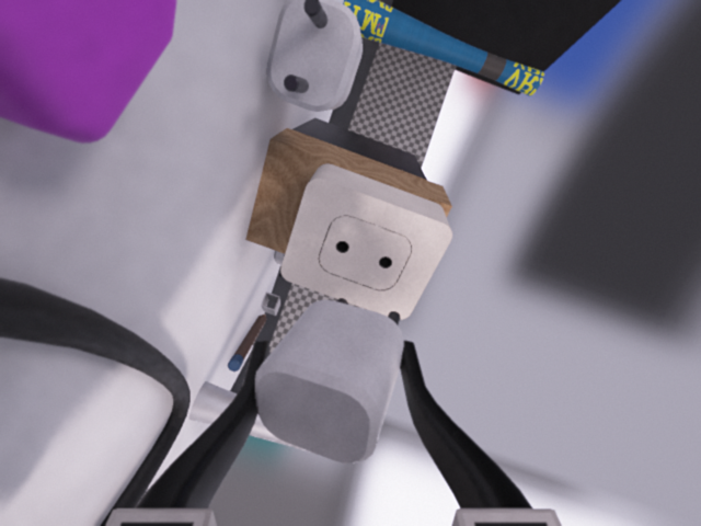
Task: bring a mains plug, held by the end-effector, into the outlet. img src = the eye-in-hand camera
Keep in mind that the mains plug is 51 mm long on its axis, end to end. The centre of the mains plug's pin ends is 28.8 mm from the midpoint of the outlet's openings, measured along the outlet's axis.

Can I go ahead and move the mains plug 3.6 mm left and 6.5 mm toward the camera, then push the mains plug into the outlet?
Not yet. Swing the mains plug's tail end 13° right and 3° away from the camera, pivoting on its leading end. Twist it 15° clockwise, as seen from its tail end. Then make that move, and slide it straight in.
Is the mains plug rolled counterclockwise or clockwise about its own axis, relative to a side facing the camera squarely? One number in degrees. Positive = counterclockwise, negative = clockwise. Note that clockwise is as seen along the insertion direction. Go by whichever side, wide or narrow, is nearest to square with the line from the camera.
17
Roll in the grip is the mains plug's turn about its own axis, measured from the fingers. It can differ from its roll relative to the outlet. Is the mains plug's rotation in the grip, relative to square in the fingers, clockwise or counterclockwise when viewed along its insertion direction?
Clockwise
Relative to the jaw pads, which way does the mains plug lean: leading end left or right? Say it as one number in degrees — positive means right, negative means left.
20
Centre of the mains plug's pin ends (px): (368, 309)
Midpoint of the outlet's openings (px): (364, 254)
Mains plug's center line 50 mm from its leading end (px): (312, 413)
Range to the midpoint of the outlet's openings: 15.6 cm
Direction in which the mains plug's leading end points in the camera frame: [0.34, -0.38, 0.86]
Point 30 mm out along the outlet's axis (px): (359, 294)
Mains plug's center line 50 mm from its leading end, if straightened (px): (358, 431)
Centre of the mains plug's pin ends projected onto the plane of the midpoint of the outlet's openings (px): (371, 269)
